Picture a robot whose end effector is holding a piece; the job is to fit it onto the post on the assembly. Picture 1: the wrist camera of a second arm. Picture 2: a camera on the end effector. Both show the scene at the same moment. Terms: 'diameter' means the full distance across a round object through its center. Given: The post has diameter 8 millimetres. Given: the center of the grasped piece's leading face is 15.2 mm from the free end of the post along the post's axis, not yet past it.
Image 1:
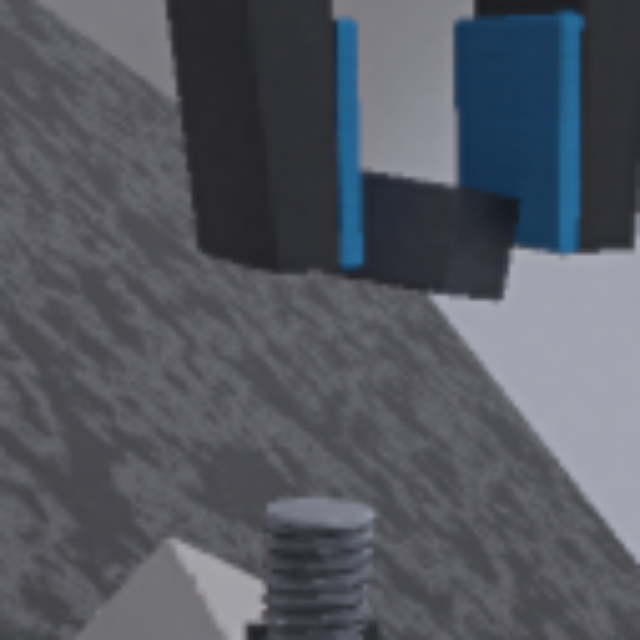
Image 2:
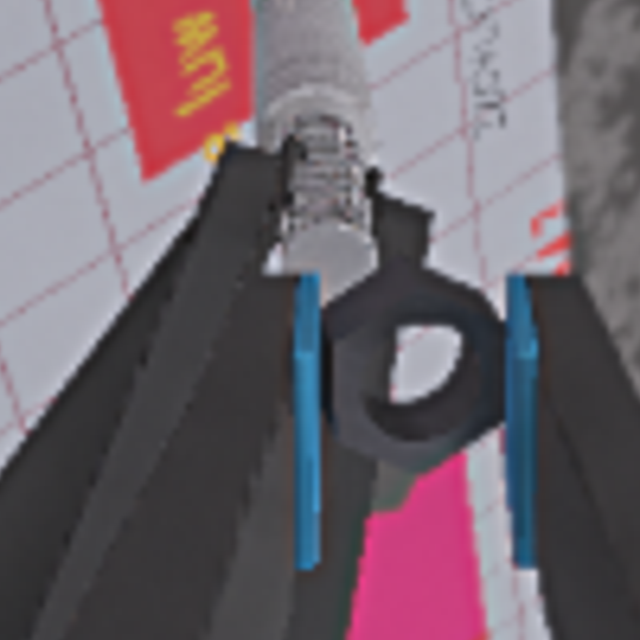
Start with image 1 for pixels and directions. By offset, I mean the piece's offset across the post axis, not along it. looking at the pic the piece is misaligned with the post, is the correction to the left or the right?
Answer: to the left
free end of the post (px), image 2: (329, 266)
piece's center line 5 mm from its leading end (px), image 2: (416, 373)
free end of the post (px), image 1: (318, 508)
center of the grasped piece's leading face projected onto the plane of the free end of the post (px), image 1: (384, 506)
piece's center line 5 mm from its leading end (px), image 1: (407, 207)
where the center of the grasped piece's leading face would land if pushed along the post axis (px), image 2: (388, 268)
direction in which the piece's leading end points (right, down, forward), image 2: [-0.20, -0.20, 0.96]
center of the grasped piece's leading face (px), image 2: (401, 345)
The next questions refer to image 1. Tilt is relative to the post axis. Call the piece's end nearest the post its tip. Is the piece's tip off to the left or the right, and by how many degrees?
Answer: The left, 8°
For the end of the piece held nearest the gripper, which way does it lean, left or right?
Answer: right
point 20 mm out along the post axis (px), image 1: (329, 208)
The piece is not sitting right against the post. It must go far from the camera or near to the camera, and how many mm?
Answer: Near to the camera, by 1.6 mm.
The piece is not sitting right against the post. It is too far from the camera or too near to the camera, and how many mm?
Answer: Too far from the camera, by 1.6 mm.
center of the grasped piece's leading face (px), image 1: (394, 283)
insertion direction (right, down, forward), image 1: [-0.03, 0.96, 0.28]
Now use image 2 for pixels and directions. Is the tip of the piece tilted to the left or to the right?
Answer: The tip is tilted to the left.
